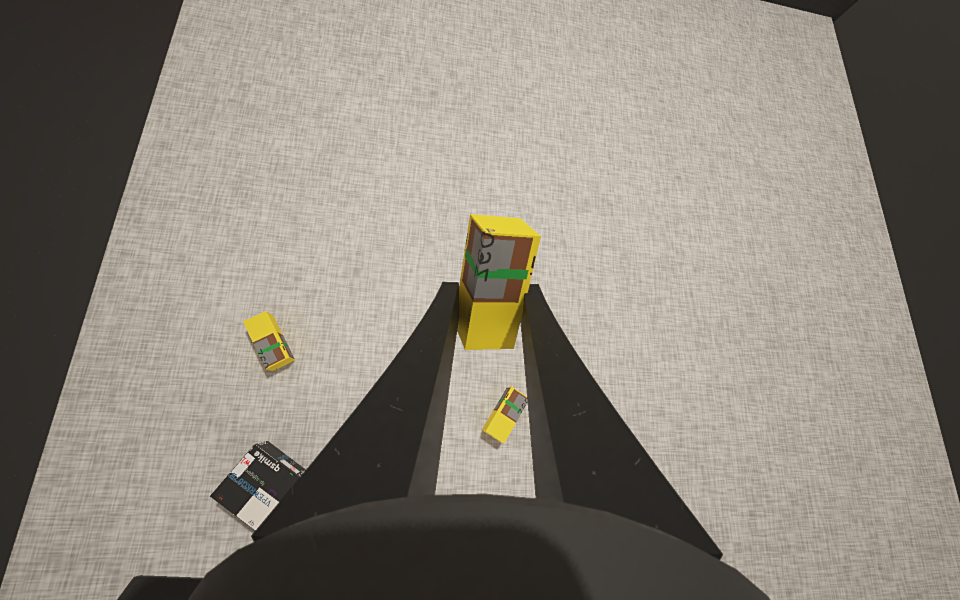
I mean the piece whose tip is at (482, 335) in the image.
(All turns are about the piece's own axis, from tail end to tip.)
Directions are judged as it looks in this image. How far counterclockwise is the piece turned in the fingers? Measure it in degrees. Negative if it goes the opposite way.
+17.7
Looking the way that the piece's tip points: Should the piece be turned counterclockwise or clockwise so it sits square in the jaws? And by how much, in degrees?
17.7° clockwise
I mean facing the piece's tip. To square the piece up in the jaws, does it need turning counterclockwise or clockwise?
Counterclockwise
